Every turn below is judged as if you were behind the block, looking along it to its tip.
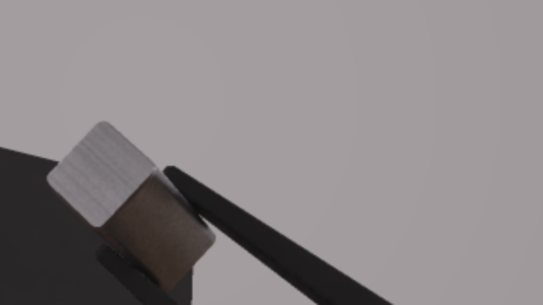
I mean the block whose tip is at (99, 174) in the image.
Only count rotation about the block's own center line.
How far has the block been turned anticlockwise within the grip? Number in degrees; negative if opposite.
4
